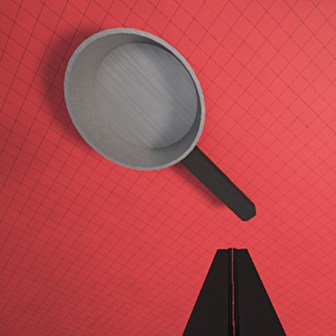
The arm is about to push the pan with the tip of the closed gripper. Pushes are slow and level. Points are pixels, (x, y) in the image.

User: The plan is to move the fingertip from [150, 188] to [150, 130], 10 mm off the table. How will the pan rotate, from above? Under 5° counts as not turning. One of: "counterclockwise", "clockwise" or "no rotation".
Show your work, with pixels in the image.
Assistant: In the image, it goes mostly up.
The center of mass is at [150, 109].
The push's line passes through the center of mass.
Pushing up, through the center of mass, slides it with almost no turn.
Answer: no rotation
